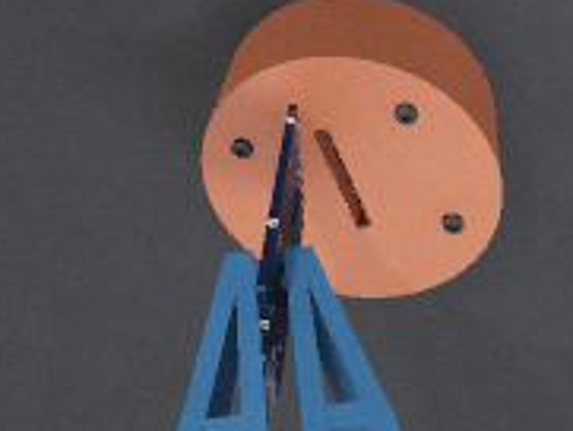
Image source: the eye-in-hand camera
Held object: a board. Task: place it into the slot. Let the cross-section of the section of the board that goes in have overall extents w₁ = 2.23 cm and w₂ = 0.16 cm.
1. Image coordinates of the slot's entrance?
(342, 180)

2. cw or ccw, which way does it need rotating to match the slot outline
ccw

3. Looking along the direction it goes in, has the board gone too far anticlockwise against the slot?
No

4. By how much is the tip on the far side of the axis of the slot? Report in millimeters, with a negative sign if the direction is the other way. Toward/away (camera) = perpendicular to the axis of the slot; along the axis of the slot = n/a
-6

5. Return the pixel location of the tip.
(297, 153)

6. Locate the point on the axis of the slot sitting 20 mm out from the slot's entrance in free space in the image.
(330, 266)

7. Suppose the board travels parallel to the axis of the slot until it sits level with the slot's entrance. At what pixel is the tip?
(299, 144)

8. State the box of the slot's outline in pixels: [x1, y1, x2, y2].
[312, 129, 371, 228]

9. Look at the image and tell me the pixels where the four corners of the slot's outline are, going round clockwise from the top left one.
(312, 132), (326, 129), (371, 226), (357, 228)

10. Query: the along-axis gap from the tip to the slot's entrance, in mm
2 mm

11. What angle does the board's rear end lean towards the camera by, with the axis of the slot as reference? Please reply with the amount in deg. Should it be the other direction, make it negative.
1.4

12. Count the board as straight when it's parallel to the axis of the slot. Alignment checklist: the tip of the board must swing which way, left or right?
right

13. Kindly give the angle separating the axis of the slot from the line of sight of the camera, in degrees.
43.4 degrees
